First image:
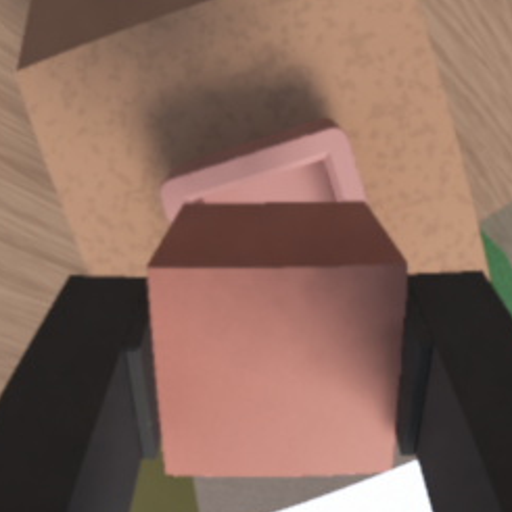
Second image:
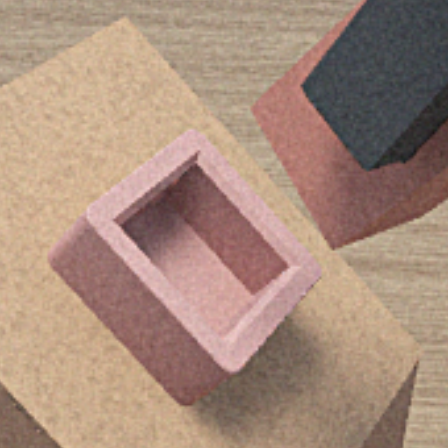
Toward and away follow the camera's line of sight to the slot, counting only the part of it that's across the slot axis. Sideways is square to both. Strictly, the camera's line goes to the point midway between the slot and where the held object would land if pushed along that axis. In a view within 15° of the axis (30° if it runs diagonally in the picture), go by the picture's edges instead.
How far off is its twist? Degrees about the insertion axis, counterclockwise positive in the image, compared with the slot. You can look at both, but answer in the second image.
-17.4
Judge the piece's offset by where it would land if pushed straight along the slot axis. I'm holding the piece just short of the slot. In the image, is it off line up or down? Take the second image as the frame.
down
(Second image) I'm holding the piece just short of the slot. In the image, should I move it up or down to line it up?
up
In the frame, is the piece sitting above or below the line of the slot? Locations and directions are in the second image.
Below
